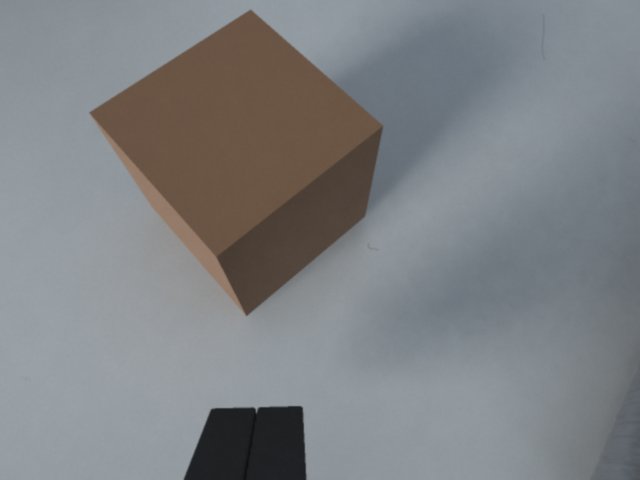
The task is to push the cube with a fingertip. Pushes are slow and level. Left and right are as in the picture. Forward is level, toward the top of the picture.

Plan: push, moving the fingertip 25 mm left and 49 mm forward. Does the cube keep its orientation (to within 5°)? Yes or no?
No
